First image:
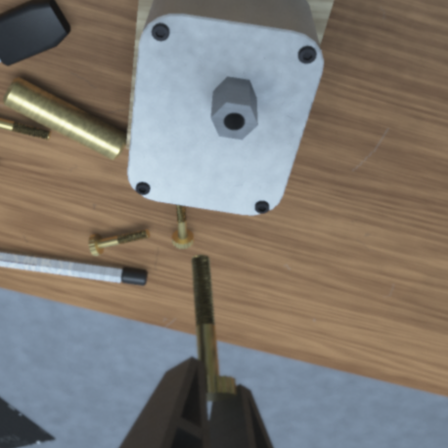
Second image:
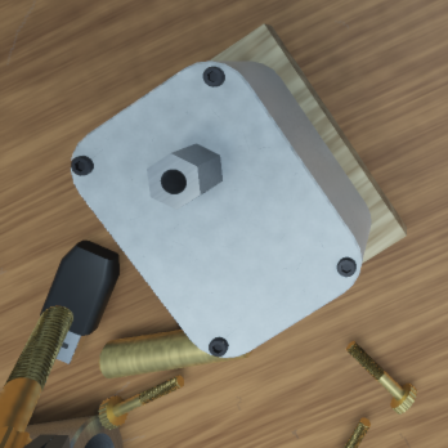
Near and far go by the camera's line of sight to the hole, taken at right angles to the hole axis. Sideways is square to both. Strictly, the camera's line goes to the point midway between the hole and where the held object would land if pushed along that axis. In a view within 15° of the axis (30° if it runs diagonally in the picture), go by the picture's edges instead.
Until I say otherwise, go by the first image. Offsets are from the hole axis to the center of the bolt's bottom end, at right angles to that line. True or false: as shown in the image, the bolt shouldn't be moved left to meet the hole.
True

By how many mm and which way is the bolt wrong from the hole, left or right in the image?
6.2 mm left

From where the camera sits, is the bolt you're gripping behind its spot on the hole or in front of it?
Behind

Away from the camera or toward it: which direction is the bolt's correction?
Toward the camera.

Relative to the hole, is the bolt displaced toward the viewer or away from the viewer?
Away from the viewer

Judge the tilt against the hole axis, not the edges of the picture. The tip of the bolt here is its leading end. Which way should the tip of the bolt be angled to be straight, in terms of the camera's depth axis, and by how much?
Away from the camera, 20°

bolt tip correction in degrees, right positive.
8
